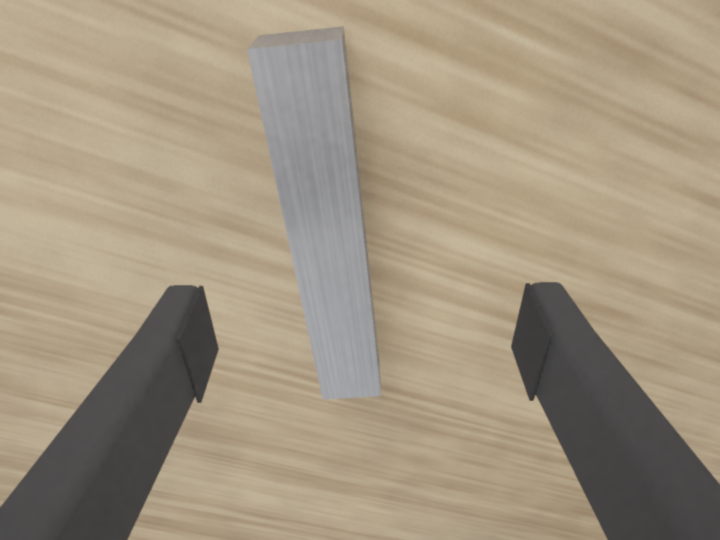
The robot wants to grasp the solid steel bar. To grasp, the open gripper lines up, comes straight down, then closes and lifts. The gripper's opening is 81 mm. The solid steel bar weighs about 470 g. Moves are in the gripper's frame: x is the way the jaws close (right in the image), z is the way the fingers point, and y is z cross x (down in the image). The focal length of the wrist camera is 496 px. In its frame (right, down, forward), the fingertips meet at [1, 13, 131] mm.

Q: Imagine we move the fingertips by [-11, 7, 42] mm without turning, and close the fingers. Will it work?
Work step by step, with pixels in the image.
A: Open fingertips: [213, 252] and [450, 250]
Their height above the table: 13 mm
Way in: clear.
The fingers overlap it by 5 mm from their tips.
Width at the pads: 25 mm
Once gripped, the pads press on it head-on.
Weight: about 470 g
Center of mass: [331, 248], 2 mm horizontally from the middle of where it's gripped
The pads can hold that.
Answer: Yes

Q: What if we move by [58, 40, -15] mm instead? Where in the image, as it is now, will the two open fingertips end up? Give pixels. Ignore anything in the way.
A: [427, 456] and [709, 454]

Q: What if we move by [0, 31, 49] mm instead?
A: [258, 294] and [470, 292]

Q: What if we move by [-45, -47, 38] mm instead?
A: [49, 98] and [344, 95]

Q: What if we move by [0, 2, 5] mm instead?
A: [217, 312] and [511, 309]

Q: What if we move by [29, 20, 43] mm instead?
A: [330, 281] and [557, 280]

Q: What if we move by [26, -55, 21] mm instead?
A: [300, 82] and [647, 78]

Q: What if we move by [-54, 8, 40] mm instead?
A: [85, 260] and [323, 258]
